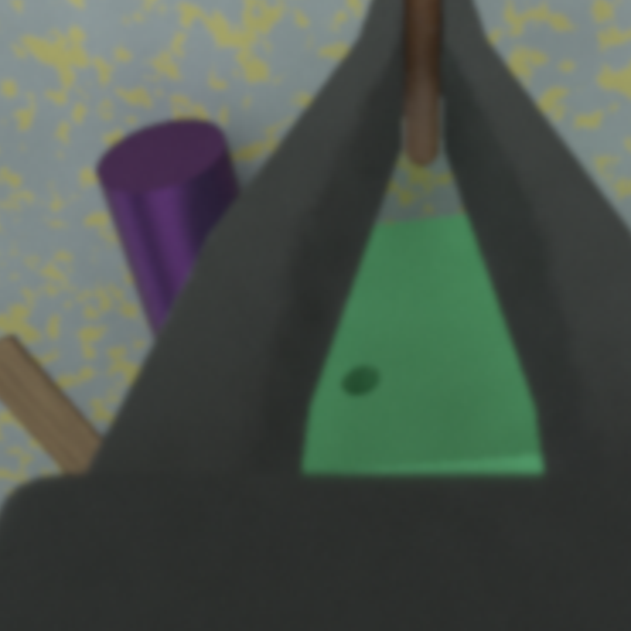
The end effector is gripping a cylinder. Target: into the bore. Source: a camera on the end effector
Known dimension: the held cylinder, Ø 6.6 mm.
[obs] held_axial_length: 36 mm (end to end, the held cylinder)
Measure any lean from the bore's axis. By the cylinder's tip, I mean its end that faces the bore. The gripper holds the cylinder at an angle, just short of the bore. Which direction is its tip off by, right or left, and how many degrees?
Left, 11 degrees

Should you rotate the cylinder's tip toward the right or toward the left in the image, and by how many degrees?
Toward the right, 11°

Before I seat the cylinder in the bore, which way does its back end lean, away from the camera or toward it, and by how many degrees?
Away from the camera, by 3 degrees.

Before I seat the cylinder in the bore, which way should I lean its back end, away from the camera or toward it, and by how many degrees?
Toward the camera, by 3 degrees.

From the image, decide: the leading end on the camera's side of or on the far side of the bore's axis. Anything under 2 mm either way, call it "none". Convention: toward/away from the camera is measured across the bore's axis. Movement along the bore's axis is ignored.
far side

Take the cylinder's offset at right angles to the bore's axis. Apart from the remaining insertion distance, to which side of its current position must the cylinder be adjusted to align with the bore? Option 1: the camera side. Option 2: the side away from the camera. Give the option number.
1
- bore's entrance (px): (360, 380)
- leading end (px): (422, 164)
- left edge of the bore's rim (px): (341, 385)
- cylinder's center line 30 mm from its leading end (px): (422, 11)
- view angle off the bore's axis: 46 degrees

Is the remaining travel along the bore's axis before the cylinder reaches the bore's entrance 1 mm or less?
no
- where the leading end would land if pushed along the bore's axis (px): (451, 299)
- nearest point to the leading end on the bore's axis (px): (321, 239)
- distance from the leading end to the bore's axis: 25.0 mm
